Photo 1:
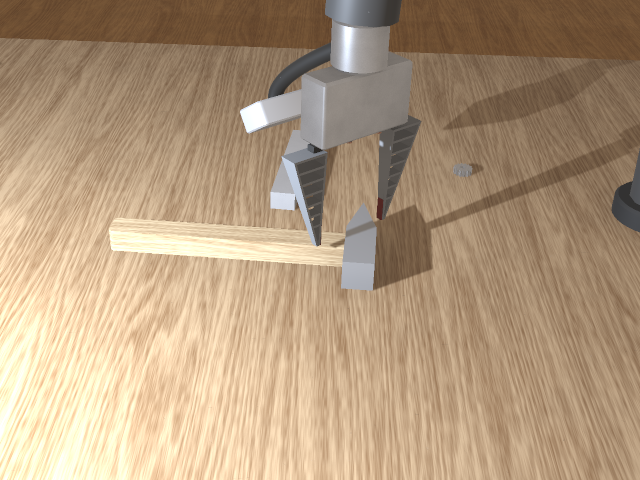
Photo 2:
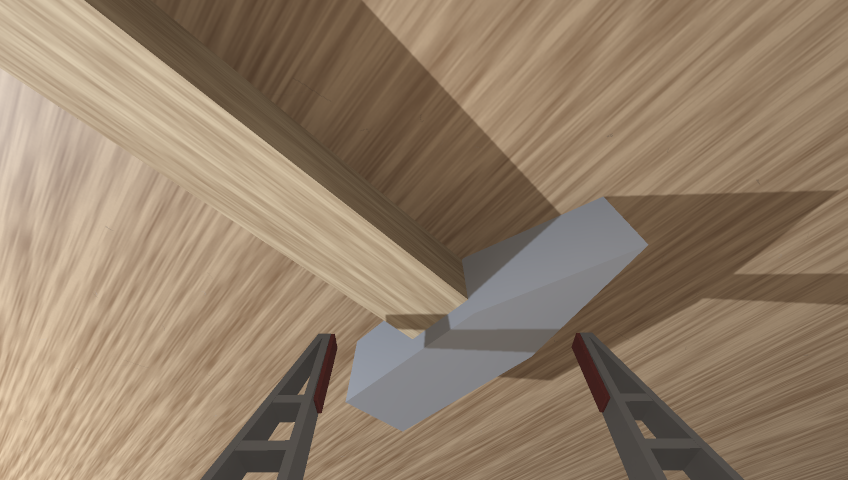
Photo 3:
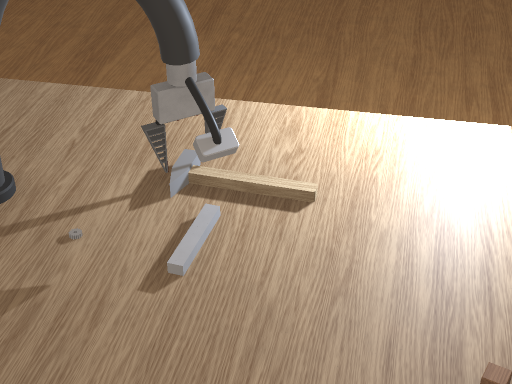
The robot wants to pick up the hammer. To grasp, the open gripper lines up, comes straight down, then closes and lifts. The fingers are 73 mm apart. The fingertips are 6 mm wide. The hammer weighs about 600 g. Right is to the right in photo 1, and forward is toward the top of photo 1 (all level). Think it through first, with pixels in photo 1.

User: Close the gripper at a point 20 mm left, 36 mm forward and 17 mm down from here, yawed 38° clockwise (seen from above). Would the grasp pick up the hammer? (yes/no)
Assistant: Open fingertips: (288, 226) and (364, 226)
Their height above the table: 12 mm
Way in: a finger hits the hammer at (366, 214).
Answer: no
